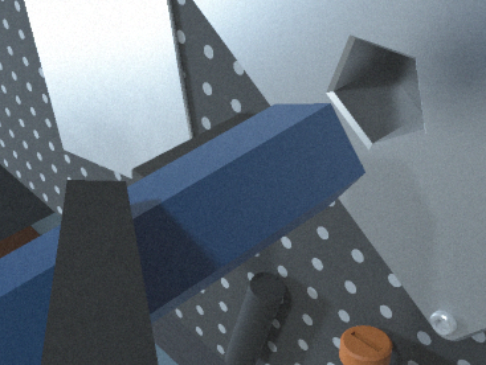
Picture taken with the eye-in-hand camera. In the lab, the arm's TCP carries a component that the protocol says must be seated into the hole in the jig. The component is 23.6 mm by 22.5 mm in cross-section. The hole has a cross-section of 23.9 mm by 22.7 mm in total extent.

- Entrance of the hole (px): (375, 94)
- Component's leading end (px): (317, 149)
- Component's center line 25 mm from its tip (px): (226, 204)
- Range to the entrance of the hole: 17.9 cm
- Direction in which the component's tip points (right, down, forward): [0.79, -0.47, 0.40]
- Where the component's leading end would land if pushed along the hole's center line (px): (390, 107)
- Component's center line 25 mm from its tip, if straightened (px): (224, 202)
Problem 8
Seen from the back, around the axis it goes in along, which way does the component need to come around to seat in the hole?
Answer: Clockwise
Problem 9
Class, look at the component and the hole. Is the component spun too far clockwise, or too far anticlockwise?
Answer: anticlockwise
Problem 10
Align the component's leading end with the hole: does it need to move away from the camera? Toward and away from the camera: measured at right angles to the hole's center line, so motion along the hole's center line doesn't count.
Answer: Yes
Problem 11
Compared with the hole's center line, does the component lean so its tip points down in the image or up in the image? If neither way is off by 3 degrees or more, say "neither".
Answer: neither
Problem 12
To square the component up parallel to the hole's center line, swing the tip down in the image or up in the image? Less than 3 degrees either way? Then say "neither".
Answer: neither
